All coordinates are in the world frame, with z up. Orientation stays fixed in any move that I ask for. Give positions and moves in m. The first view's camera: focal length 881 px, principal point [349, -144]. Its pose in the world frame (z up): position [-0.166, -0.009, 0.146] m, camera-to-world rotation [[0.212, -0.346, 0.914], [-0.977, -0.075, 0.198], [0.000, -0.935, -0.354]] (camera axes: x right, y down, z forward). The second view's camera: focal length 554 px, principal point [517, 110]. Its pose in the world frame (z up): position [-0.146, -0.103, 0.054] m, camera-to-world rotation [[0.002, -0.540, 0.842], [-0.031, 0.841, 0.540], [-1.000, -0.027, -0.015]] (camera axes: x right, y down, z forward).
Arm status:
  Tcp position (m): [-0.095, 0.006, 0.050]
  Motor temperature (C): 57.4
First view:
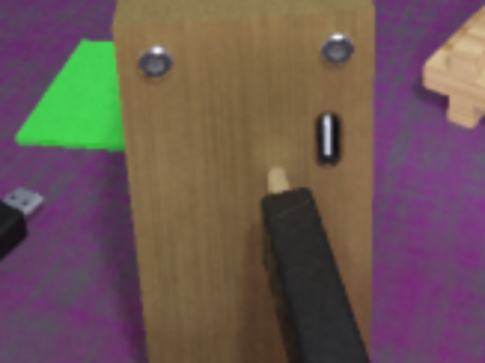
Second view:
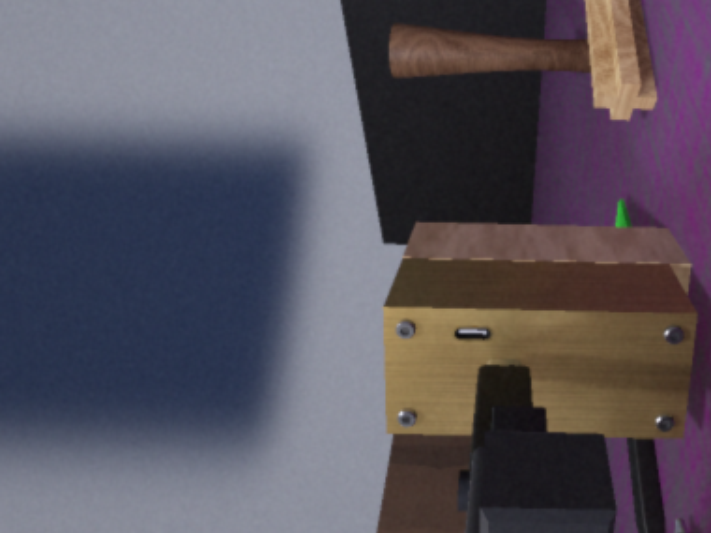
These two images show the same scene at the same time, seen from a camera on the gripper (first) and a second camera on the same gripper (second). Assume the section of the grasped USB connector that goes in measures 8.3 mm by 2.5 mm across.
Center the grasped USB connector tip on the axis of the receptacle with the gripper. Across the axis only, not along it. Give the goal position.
[-0.092, -0.001, 0.058]
